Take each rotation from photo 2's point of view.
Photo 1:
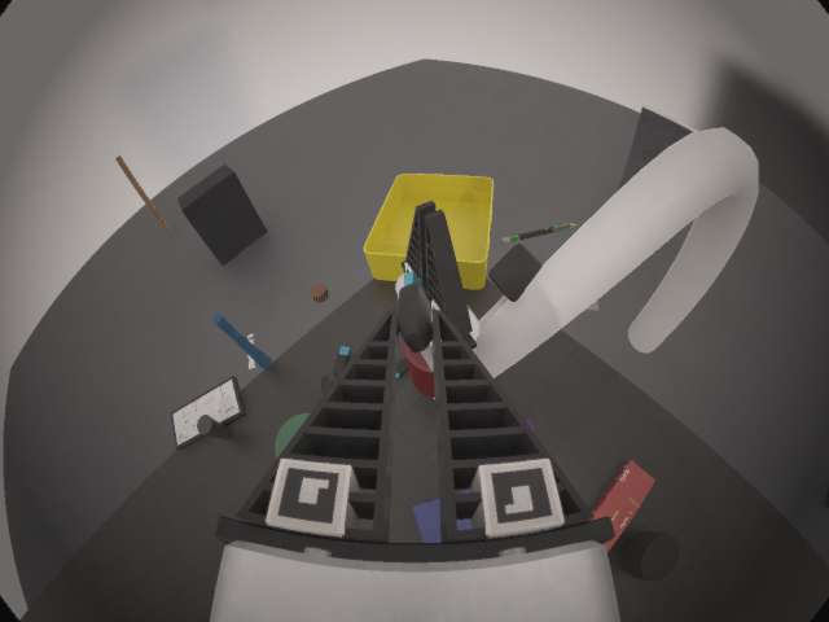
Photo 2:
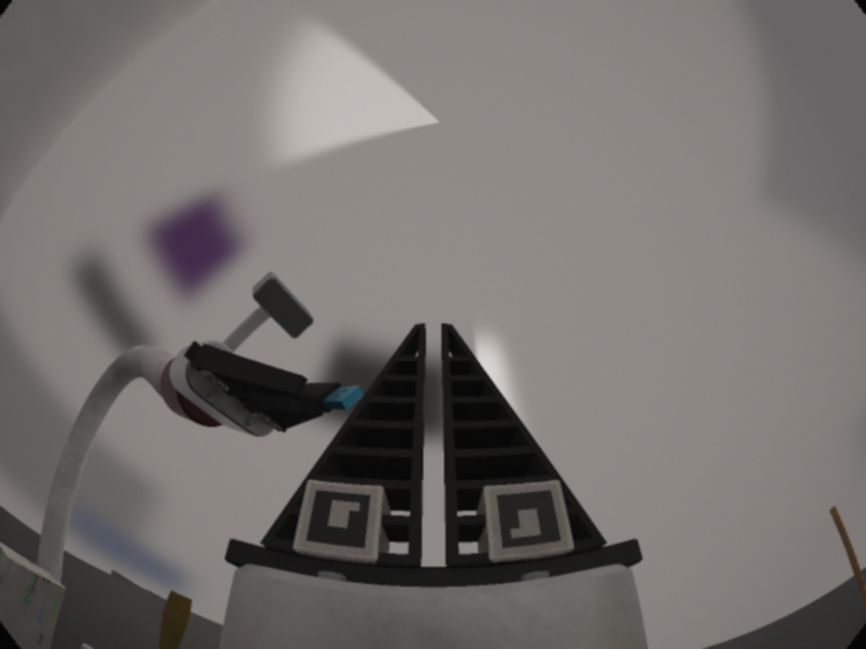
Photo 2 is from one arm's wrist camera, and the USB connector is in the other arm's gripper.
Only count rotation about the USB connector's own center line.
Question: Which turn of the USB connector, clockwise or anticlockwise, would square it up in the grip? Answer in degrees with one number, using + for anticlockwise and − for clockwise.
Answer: 27
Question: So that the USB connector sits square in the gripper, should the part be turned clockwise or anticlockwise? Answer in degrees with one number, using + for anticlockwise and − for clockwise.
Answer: 27
